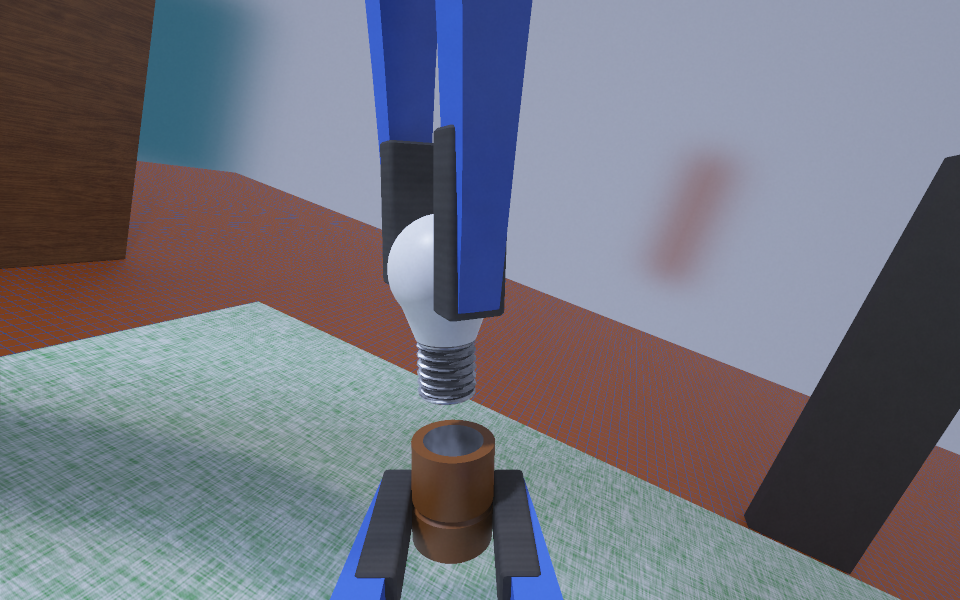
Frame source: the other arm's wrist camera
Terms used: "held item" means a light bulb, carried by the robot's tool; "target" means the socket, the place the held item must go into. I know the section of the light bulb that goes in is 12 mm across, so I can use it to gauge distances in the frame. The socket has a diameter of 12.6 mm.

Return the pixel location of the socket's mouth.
(453, 439)
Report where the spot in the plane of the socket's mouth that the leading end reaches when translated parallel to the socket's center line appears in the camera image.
(446, 438)
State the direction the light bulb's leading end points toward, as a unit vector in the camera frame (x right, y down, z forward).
[0.00, 0.97, 0.24]
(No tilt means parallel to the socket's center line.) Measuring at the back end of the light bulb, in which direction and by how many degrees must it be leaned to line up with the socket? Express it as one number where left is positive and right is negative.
-2°
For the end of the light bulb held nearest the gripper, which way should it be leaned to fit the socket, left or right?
right
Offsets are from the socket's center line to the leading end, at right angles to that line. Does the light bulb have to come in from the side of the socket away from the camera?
Yes
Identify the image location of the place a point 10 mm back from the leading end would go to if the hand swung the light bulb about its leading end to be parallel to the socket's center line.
(447, 346)
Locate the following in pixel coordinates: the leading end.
(447, 392)
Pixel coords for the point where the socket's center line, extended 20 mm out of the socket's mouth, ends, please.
(454, 348)
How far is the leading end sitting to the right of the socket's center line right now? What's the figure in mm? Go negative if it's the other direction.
-1.3
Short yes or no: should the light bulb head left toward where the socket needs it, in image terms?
No
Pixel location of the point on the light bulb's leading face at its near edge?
(447, 405)
